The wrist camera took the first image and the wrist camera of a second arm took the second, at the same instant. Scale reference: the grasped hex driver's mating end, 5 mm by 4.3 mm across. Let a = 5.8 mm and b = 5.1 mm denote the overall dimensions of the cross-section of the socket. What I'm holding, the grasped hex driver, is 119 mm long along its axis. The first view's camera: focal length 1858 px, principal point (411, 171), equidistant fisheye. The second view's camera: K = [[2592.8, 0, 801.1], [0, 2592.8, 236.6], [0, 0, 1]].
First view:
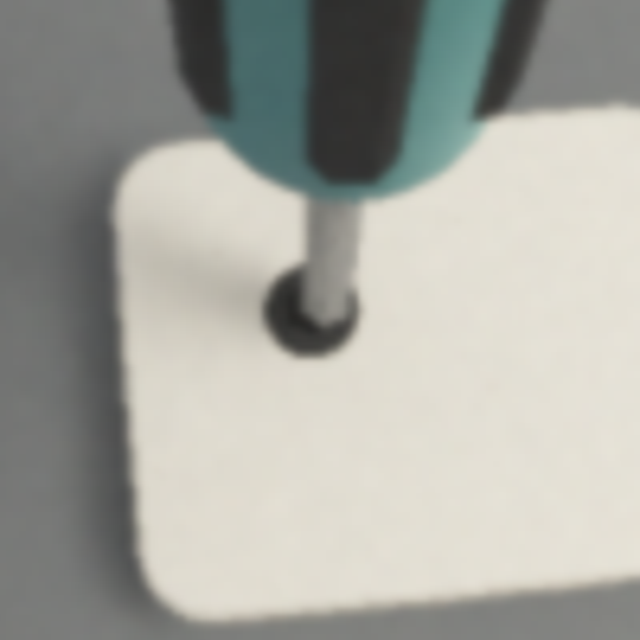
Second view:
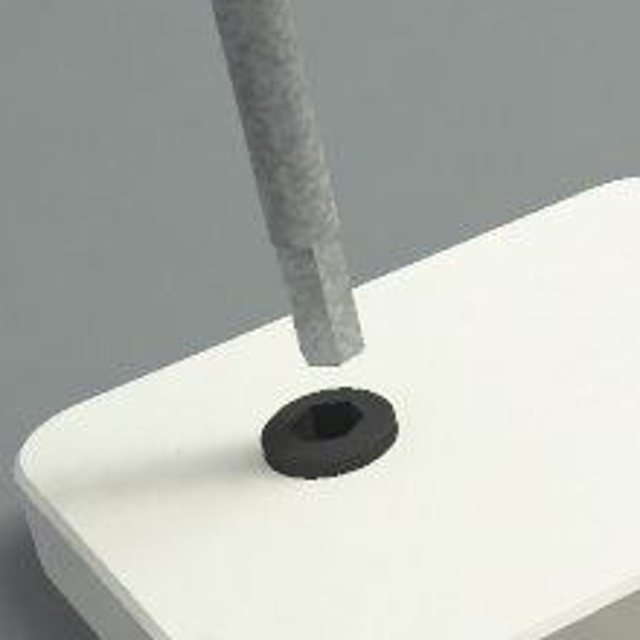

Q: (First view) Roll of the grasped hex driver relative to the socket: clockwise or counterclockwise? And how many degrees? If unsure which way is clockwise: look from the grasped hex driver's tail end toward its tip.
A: 13 deg clockwise
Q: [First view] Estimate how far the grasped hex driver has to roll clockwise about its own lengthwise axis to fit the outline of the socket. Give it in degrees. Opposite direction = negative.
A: -13
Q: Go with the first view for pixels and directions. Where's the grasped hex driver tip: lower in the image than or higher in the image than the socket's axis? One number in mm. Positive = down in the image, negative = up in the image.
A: 0.7
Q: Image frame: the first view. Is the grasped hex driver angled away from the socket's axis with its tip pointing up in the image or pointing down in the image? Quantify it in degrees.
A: 1 deg down
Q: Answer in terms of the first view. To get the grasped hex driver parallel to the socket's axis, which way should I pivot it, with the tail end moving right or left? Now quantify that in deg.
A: 0 deg
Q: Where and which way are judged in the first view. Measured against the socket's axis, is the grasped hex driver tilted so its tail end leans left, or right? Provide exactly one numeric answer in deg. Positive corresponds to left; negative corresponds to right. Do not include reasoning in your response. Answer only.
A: 0
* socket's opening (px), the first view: (311, 308)
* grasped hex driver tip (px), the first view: (327, 302)
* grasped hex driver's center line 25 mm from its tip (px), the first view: (333, 227)
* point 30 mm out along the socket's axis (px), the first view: (317, 228)
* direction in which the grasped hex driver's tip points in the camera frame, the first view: [-0.06, 0.33, 0.94]
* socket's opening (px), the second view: (326, 421)
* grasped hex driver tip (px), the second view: (333, 353)
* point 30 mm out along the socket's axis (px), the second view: (241, 54)
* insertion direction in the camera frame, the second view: [0.10, 0.87, 0.49]
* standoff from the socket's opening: 5.7 mm
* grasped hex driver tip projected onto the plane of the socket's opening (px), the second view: (348, 419)
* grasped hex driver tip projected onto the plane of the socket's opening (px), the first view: (325, 315)
